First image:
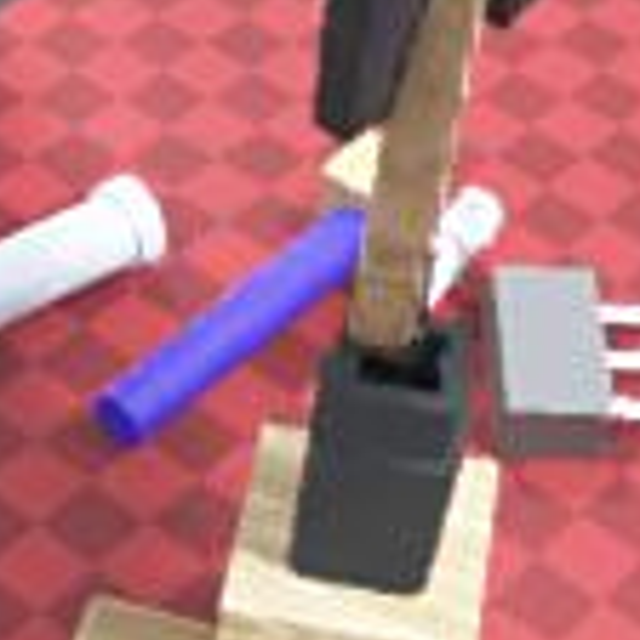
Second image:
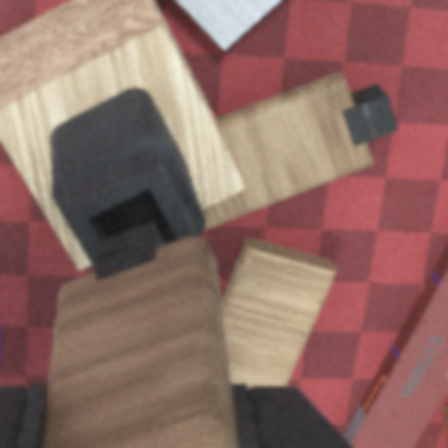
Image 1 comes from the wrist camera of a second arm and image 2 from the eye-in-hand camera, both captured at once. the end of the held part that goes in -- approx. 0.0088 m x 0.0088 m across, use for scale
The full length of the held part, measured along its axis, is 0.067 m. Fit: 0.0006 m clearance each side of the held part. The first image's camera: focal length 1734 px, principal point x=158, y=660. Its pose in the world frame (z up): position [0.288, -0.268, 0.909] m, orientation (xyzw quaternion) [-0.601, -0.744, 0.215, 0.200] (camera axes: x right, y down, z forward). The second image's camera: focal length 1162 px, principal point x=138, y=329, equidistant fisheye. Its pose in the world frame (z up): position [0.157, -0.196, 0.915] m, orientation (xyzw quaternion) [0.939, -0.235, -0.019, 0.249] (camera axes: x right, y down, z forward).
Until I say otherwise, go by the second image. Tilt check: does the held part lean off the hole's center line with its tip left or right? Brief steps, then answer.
Tip at x=137, y=254
30 mm back along its center line: x=136, y=368
If it were straight, that would be at x=156, y=356
The difference has a component of 21.6 px left
At about 8.07 px/mm, that's 21.6 / 8.07 = 2.7 mm
Its back end leans asin(2.7 / 30) = 5° that way, so its tip points right
=> right
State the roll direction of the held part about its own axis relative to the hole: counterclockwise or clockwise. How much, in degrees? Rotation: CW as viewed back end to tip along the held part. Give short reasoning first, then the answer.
Across its tip, its midline runs from x=111, y=264 to x=163, y=244
Matched to the hole, that would run from x=111, y=266 to x=162, y=243
So it's rolled about 4° clockwise
=> 4 degrees clockwise
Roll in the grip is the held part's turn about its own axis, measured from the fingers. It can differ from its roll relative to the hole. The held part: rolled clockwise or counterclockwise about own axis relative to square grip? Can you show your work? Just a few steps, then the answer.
Across its tip, its midline runs from x=111, y=264 to x=163, y=244
Square in the fingers, that would run from x=108, y=254 to x=165, y=254
So it's rolled about 23° counterclockwise
=> counterclockwise
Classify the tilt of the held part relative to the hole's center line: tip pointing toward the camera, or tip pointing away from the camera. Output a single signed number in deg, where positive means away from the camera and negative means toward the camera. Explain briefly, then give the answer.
Tip at x=137, y=254
30 mm back along its center line: x=136, y=368
If it were straight, that would be at x=156, y=356
The difference has a component of 8.6 px away from the camera
At about 6.91 px/mm, that's 8.6 / 6.91 = 1.2 mm
Its back end leans asin(1.2 / 30) = 2° that way, so its tip points toward the camera
=> -2
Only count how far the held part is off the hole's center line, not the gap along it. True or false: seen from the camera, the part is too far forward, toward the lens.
False
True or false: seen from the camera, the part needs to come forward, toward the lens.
True
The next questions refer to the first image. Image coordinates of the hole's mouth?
x=403, y=357
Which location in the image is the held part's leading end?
x=383, y=336
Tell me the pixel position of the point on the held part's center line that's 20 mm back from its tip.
x=409, y=196
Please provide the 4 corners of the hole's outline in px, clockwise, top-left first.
x=367, y=321, x=449, y=335, x=440, y=395, x=356, y=380
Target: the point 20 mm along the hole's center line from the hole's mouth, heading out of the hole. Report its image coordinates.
x=431, y=230
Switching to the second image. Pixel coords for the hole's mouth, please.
x=134, y=231
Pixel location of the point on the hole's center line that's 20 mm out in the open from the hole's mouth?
x=146, y=292
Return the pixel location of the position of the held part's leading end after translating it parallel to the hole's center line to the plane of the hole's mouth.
x=136, y=249
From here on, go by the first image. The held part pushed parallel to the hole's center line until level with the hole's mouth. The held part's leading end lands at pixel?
x=381, y=347
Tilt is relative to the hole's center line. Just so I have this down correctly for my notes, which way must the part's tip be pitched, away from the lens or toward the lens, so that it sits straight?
Away
